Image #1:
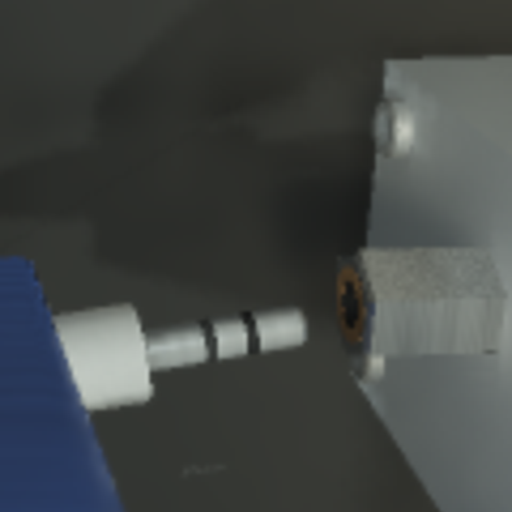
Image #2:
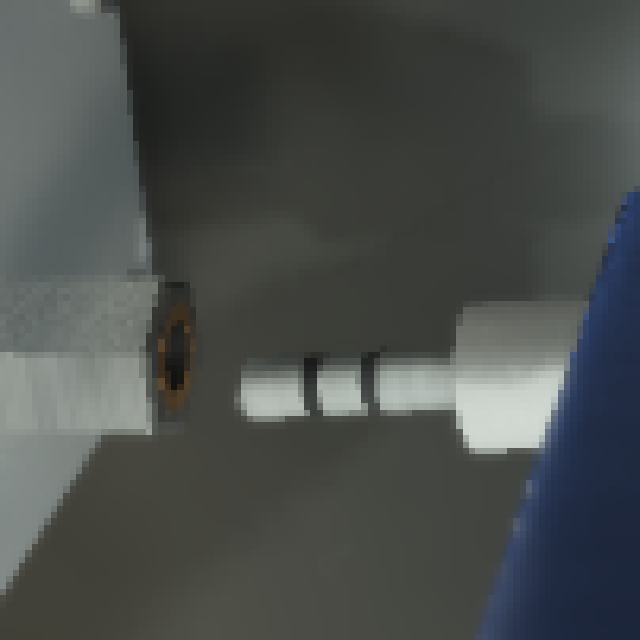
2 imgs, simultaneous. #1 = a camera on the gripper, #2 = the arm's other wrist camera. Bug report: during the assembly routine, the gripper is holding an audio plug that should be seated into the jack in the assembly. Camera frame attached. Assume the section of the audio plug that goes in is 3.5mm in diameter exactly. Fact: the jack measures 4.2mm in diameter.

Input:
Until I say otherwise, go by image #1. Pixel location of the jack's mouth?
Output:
[350, 304]
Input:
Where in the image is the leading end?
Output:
[302, 324]
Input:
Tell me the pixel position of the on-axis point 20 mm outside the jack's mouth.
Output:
[119, 312]
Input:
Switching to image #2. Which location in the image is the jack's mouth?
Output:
[176, 356]
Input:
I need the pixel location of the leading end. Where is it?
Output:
[244, 389]
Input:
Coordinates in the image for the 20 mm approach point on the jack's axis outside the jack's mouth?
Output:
[502, 362]
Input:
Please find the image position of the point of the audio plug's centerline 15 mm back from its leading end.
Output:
[491, 375]
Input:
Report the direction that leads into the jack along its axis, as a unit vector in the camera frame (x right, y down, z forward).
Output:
[-1.00, 0.00, 0.09]
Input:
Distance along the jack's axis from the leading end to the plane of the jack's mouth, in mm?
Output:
5 mm
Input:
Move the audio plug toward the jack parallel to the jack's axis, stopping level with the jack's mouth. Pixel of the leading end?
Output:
[159, 387]
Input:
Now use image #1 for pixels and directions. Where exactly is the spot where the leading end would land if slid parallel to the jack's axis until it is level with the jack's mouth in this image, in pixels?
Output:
[363, 322]
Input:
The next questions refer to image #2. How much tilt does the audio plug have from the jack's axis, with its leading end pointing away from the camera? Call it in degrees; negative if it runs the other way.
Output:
6
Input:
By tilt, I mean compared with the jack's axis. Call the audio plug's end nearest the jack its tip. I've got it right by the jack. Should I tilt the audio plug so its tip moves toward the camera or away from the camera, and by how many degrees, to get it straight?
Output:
Tip toward the camera, 6°
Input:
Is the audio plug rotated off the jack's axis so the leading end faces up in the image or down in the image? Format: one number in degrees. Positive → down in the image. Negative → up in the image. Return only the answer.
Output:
4
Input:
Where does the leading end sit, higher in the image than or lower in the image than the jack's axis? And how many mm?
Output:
Lower, 2 mm
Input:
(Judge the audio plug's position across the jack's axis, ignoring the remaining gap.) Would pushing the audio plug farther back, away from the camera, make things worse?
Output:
No
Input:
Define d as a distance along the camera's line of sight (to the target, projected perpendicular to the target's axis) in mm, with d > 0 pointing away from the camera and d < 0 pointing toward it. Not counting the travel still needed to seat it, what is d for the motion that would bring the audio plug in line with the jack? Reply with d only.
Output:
3
